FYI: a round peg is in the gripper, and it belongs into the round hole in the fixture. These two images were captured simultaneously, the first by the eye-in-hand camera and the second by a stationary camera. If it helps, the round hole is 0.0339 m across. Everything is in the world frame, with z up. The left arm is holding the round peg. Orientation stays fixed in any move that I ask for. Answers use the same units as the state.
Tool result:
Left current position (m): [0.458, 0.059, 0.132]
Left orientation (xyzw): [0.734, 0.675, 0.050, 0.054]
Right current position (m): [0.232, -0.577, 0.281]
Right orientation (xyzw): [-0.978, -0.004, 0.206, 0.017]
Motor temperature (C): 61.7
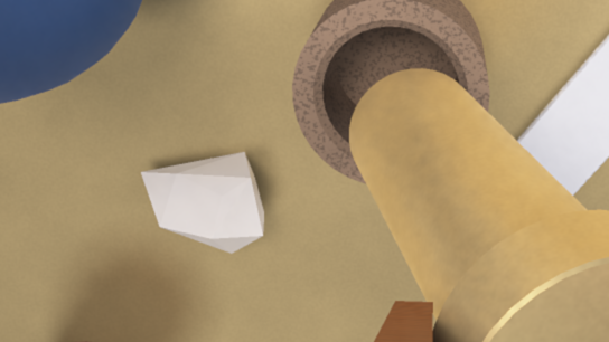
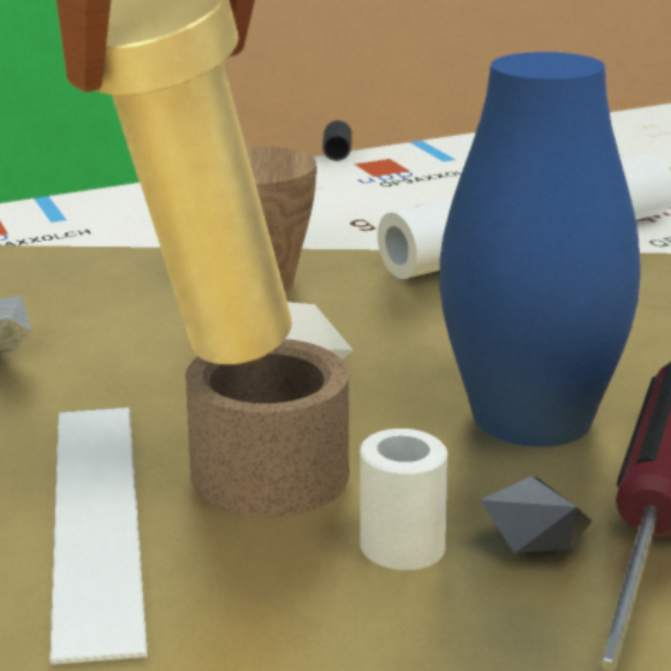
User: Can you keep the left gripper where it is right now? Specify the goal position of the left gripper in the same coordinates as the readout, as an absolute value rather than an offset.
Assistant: [0.458, 0.059, 0.132]
